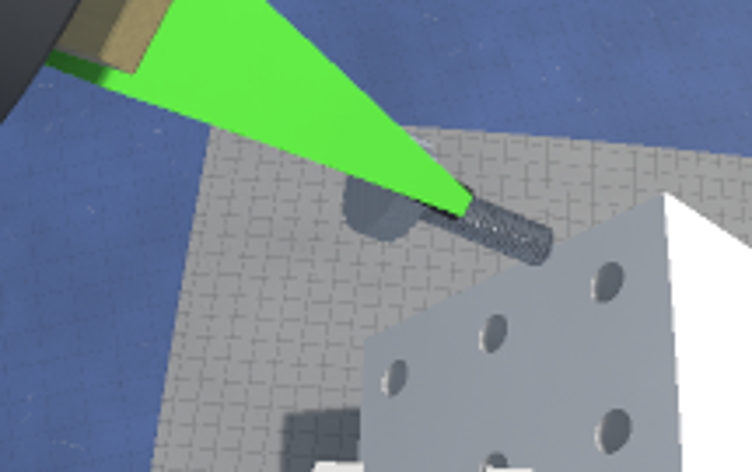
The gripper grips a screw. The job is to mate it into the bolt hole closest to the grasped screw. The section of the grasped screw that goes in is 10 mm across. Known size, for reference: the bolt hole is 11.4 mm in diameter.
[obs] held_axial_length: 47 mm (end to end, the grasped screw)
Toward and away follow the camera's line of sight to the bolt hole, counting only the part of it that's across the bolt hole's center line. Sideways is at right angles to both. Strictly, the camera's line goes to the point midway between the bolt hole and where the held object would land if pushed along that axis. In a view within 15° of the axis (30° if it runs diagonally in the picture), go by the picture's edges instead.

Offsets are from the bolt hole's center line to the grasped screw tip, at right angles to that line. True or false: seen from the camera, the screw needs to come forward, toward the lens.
False

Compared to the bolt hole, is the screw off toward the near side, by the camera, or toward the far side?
Toward the near side, 12.1 mm.

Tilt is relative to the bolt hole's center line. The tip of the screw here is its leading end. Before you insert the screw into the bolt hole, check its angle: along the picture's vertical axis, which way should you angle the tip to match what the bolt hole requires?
Down

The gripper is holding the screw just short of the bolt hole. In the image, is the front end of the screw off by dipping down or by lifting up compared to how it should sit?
up

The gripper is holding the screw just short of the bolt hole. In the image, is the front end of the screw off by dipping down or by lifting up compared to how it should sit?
up
